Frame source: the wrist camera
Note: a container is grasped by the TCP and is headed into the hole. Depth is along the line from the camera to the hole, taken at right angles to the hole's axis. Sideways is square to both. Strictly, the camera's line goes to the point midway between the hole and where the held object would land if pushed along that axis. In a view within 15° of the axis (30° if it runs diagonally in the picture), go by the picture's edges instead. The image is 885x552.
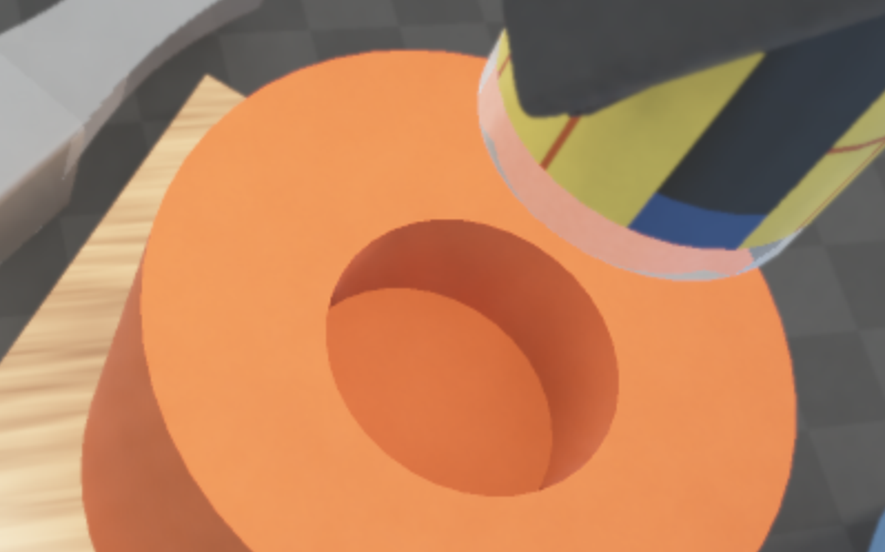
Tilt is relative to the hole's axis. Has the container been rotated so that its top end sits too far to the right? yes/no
no
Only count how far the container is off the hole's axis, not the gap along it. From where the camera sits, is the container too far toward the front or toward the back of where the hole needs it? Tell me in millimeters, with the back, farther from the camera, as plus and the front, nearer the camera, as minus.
+4 mm
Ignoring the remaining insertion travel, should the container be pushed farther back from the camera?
No.
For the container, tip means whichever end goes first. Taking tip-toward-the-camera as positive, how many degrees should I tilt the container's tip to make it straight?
-3 degrees
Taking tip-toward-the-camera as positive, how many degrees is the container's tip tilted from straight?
3 degrees
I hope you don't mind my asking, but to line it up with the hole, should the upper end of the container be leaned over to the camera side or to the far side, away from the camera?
Camera side
